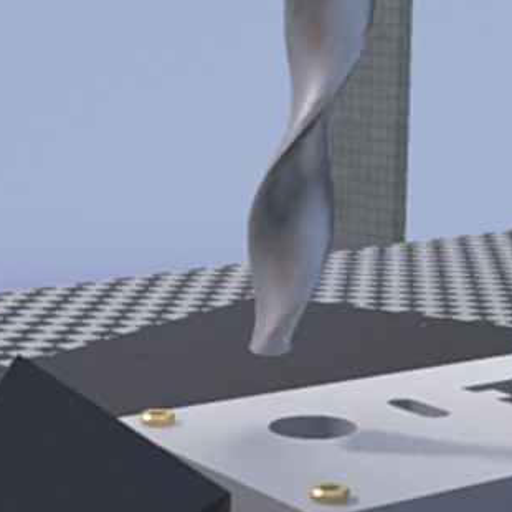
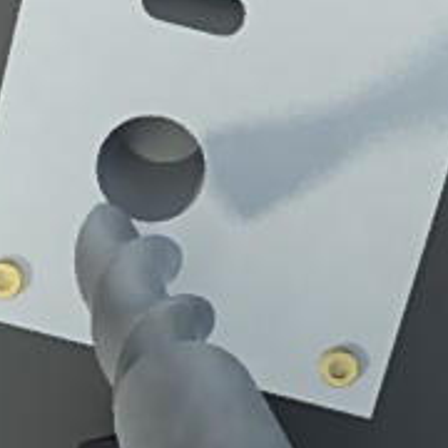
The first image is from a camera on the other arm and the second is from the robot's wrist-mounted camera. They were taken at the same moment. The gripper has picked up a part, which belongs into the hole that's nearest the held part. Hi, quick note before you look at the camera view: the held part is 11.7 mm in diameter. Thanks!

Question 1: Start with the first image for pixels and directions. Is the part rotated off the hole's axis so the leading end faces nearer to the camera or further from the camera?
further
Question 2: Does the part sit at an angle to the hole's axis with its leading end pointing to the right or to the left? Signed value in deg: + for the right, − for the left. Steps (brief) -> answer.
Leading end at (270, 346)
30 mm back along its center line: (308, 127)
If it were straight, that would be at (270, 122)
The difference has a component of 38.0 px to the right
At about 7.6 px/mm, that's 38.0 / 7.6 = 5.0 mm
Its back end leans asin(5.0 / 30) = 10° that way, so its leading end points to the left
=> -10
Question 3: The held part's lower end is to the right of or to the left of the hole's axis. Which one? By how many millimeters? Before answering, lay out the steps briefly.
Leading end at (270, 346), hole at (312, 426)
Gap along the axis ≈ 12.4 mm
Pushed straight in, it lands at (270, 432)
Its miss has a component of 42.2 px to the left
Scale that way ≈ 7.01 px/mm
Offset = 42.2 / 7.01 = 6.0 mm
=> 6.0 mm left
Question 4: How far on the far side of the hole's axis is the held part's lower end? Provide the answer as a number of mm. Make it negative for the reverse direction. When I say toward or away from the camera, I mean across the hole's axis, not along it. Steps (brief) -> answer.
The first image: leading end at (270, 346), hole at (312, 426)
The second image: leading end at (121, 248), hole at (150, 169)
Let g be the gap along the axis, d the offset away from the first image's camera, and s the offset to the right in the first image
s ≈ -6.0 mm
In the first image it looks 11.1 mm out along the axis: 0.96 g + 0.27 d = 11.1
In the second image it looks -1.0 mm across the axis (right is positive): -0.81 d + 0.58 s = -1.0
Solving: g = 12.4 mm, d = -3.1 mm
=> -3.1
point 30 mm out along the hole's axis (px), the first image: (314, 215)
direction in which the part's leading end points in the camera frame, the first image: [-0.20, 0.91, 0.36]
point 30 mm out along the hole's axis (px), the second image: (133, 236)
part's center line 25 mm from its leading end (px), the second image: (139, 294)
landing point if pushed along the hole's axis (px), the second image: (128, 220)
